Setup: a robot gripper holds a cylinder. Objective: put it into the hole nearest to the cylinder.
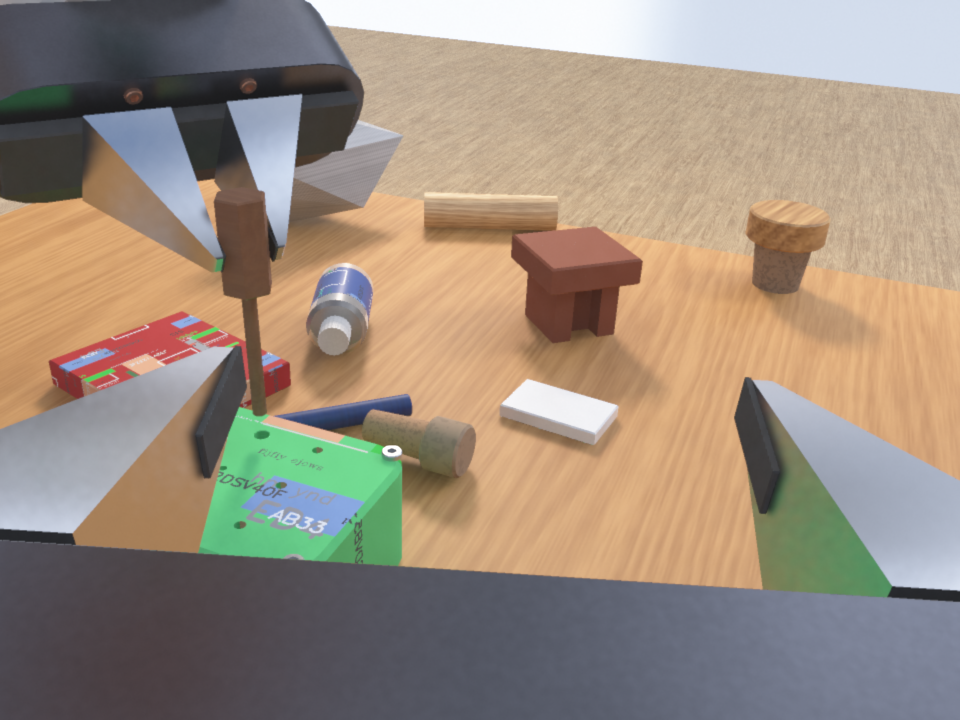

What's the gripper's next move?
It's lined up and straight, so guide it straight in.
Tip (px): (259, 413)
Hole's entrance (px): (261, 434)
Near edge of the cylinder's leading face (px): (260, 417)
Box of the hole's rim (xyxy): [253, 430, 269, 438]
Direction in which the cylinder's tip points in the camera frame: [-0.03, 0.88, 0.48]
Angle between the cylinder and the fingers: 59.2°
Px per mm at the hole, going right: 3.2
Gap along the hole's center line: 7.9 mm
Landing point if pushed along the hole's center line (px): (261, 434)
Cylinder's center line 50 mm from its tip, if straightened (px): (247, 266)
